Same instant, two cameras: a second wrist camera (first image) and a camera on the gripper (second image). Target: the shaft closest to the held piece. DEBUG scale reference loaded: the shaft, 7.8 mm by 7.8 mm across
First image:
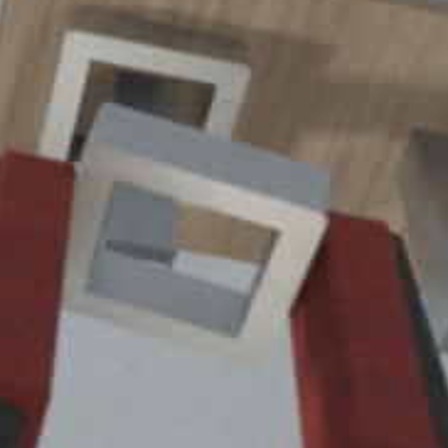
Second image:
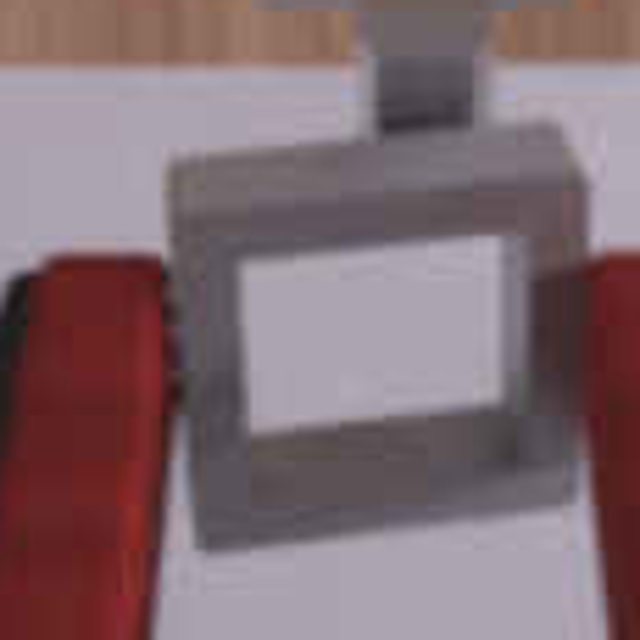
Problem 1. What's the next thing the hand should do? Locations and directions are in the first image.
Tilt the held piece's rear end 11.2° right and 3.7° toward the camera, pivoting on its leading end. Move the held piece 5.9 mm left and 11.4 mm away from the camera. Then slide it straight on.
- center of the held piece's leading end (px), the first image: [191, 217]
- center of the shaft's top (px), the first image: [133, 279]
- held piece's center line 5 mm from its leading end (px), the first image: [181, 252]
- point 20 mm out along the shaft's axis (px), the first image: [126, 425]
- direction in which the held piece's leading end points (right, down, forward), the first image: [0.19, -0.58, 0.79]
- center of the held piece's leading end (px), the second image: [368, 306]
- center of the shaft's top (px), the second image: [424, 100]
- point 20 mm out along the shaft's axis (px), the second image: [433, 331]
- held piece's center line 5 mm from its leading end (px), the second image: [383, 355]
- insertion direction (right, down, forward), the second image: [-0.01, -0.55, 0.84]
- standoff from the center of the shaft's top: 3.2 mm
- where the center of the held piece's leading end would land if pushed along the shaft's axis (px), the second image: [368, 272]
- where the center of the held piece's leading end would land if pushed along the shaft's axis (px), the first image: [191, 197]
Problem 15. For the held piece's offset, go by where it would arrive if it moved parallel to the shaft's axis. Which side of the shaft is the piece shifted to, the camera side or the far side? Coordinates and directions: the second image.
The far side, 12.3 mm.
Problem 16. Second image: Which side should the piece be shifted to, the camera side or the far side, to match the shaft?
The camera side, 12.3 mm.
